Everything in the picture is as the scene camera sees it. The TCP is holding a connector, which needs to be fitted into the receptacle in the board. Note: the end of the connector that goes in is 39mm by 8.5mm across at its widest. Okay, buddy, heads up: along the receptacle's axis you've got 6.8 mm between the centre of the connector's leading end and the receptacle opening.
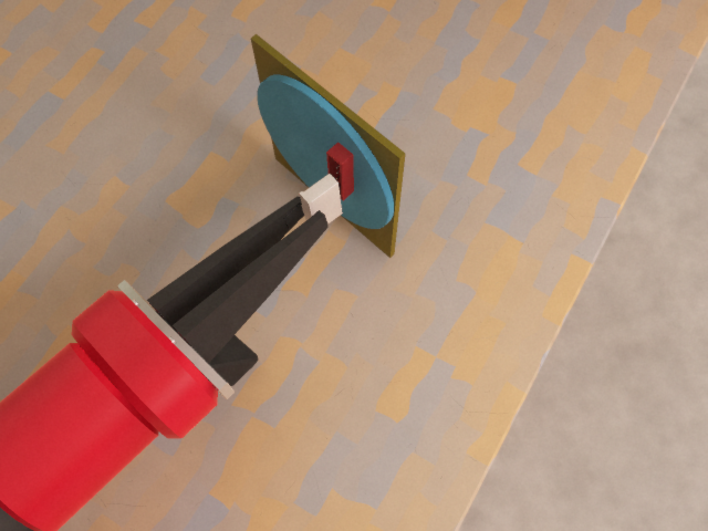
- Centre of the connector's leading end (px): (336, 194)
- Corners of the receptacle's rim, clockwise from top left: (328, 155), (339, 164), (341, 198), (330, 189)
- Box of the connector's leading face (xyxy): [329, 172, 342, 213]
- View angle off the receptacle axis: 70°
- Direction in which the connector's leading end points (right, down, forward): [0.78, -0.59, 0.21]
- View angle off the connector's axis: 76°
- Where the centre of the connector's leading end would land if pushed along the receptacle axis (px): (344, 186)

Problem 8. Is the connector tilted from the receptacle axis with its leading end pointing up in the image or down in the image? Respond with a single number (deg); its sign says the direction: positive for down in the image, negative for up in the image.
6

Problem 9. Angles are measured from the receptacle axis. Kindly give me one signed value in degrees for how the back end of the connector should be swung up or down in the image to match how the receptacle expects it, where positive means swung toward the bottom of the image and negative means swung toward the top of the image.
+6°

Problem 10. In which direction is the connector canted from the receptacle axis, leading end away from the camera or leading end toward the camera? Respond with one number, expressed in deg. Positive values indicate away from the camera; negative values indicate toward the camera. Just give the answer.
-5

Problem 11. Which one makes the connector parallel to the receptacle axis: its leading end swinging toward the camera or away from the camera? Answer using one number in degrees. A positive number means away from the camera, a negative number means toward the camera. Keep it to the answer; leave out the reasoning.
5

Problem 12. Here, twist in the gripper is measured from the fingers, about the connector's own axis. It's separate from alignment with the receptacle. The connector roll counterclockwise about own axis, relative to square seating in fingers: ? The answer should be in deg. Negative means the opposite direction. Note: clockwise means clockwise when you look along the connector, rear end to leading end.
-12
